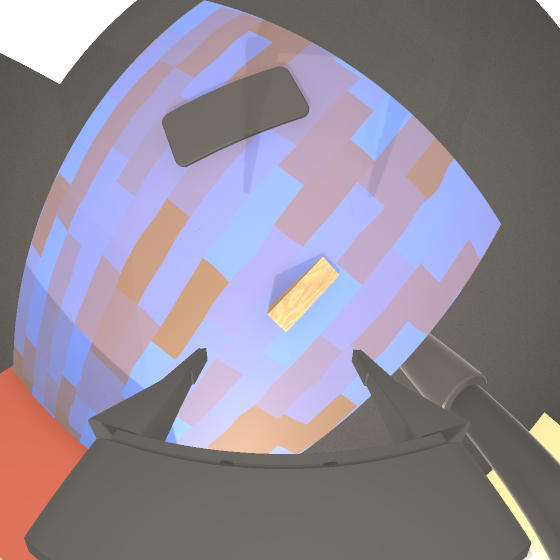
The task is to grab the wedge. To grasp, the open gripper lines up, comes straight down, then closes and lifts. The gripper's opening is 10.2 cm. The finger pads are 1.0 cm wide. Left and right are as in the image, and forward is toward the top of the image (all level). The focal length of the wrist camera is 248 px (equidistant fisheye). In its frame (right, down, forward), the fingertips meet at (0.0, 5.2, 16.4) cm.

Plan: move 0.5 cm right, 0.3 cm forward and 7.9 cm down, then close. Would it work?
No
